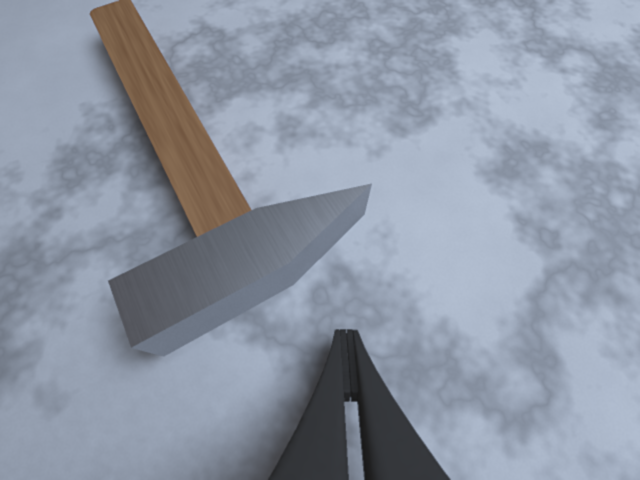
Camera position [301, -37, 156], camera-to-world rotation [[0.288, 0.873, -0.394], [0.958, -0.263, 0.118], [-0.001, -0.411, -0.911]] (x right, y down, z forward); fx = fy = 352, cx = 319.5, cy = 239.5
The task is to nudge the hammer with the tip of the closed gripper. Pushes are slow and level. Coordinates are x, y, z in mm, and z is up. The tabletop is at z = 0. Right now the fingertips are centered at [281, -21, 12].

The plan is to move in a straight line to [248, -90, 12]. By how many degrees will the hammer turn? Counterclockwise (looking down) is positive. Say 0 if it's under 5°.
-16

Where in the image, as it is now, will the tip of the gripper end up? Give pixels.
[162, 305]

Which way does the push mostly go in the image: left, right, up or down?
left

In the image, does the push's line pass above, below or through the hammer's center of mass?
Below it

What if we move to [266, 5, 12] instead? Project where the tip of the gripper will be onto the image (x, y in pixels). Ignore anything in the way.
[391, 281]
